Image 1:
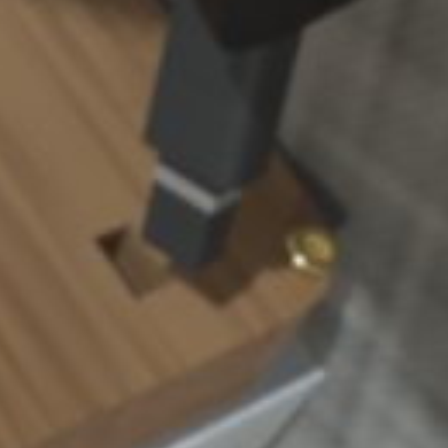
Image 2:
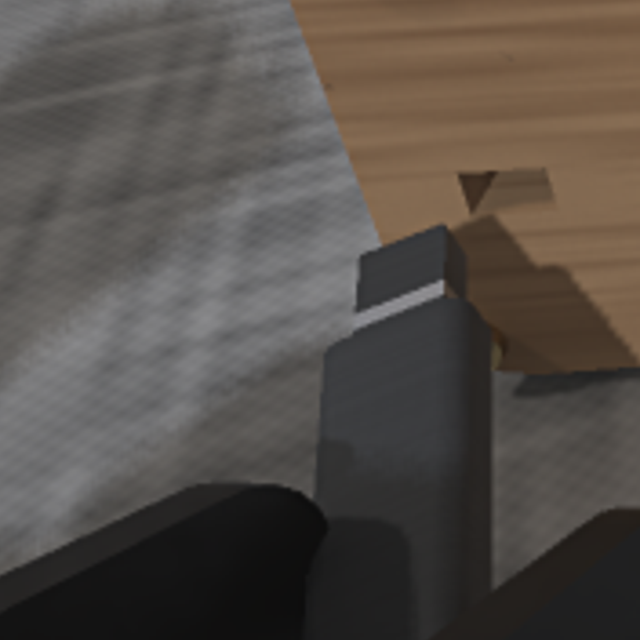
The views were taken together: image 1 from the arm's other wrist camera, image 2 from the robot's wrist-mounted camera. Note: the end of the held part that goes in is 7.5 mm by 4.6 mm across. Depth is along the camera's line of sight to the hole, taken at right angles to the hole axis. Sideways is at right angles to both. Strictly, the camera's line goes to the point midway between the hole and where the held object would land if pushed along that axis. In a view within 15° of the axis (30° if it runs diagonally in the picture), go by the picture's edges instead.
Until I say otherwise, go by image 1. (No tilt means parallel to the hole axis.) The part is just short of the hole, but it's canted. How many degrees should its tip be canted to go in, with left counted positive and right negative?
+15.2°

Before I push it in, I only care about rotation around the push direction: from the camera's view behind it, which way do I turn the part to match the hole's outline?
Clockwise

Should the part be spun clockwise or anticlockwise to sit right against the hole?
clockwise

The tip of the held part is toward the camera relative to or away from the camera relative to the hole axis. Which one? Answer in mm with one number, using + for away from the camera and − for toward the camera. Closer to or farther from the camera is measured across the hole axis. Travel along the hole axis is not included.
-3.4

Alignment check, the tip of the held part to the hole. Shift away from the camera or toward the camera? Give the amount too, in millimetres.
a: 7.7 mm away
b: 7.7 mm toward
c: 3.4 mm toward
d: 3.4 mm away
d

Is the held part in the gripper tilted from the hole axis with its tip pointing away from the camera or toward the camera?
Toward
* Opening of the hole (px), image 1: [134, 259]
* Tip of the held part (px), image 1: [180, 249]
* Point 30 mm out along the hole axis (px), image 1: [236, 92]
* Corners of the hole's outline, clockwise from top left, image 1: [93, 238], [132, 221], [176, 281], [136, 299]
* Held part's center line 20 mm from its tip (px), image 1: [221, 85]
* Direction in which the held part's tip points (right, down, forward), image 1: [-0.15, 0.81, 0.57]
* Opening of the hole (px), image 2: [508, 192]
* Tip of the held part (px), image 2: [413, 253]
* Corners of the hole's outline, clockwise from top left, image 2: [457, 173], [545, 167], [558, 210], [471, 216]
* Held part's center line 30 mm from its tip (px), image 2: [404, 511]
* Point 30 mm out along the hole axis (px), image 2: [374, 429]
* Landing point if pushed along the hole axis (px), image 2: [455, 185]
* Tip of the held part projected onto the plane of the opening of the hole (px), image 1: [149, 298]
